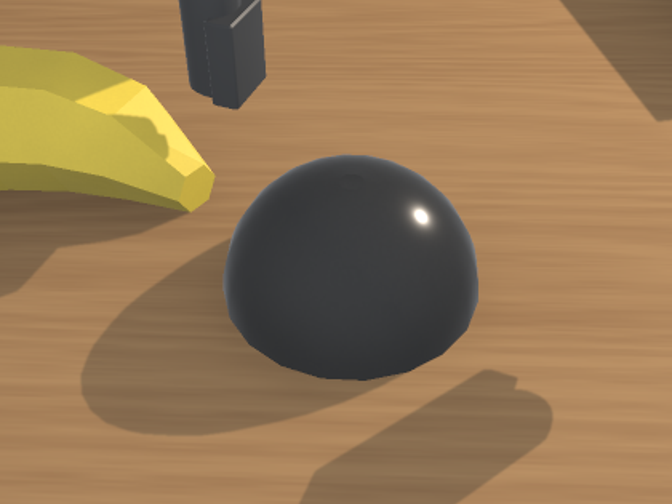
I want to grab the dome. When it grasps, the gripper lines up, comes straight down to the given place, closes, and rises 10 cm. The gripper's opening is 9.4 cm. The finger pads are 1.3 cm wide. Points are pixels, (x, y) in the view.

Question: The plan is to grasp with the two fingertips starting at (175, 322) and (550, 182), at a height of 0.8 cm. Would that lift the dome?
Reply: Yes
